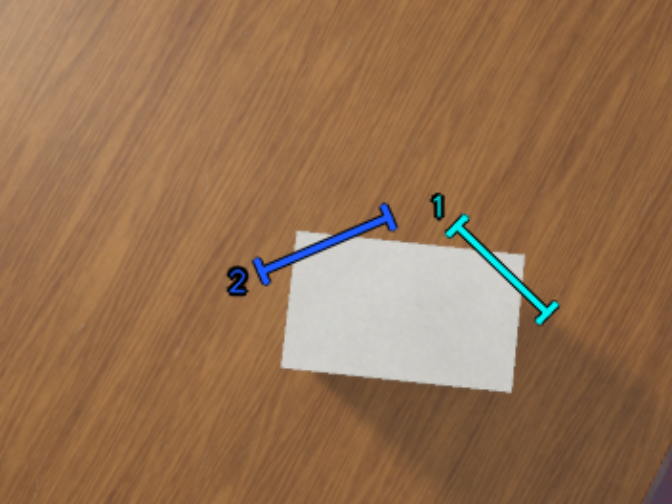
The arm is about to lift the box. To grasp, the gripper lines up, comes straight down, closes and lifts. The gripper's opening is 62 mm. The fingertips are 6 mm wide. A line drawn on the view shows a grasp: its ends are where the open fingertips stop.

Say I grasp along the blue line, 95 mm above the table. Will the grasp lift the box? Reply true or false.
false
